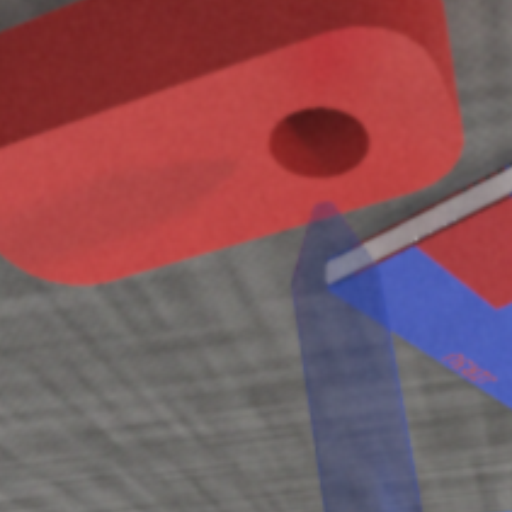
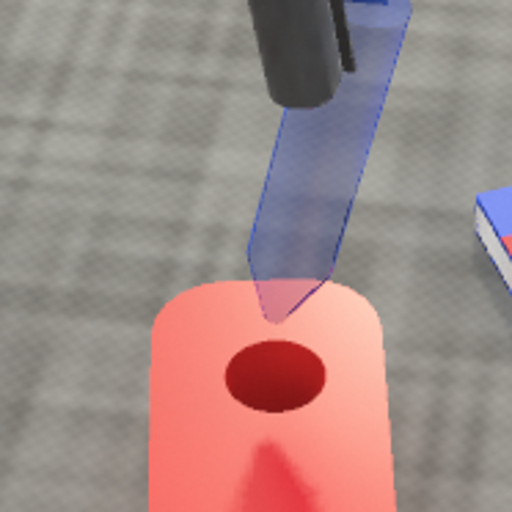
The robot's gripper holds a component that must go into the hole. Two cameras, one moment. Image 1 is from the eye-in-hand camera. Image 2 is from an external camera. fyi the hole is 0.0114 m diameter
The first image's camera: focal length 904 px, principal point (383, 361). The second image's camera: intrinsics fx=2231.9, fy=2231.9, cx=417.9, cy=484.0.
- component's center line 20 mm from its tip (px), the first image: (352, 383)
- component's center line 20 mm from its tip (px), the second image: (314, 175)
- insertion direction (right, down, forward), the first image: [-0.07, -0.87, 0.49]
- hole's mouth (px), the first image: (319, 144)
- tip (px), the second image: (273, 316)
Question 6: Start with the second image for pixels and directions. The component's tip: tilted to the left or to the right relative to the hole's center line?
left
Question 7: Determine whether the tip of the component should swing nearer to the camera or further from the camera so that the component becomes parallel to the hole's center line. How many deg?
further, 1 deg
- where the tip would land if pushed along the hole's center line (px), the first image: (321, 144)
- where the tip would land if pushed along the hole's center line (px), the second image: (275, 374)
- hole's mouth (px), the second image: (275, 375)
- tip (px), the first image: (323, 206)
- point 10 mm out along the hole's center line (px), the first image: (322, 214)
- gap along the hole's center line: 9.0 mm
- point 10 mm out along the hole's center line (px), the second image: (273, 311)
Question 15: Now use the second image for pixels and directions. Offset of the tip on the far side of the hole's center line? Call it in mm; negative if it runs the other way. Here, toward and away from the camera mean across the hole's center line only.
0.2
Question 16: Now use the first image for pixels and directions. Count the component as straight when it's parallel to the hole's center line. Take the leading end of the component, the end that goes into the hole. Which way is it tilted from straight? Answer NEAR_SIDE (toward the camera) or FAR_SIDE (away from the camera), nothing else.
NEAR_SIDE
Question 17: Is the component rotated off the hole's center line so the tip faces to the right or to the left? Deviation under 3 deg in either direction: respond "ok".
left
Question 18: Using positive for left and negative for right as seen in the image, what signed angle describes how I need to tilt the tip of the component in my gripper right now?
-6°
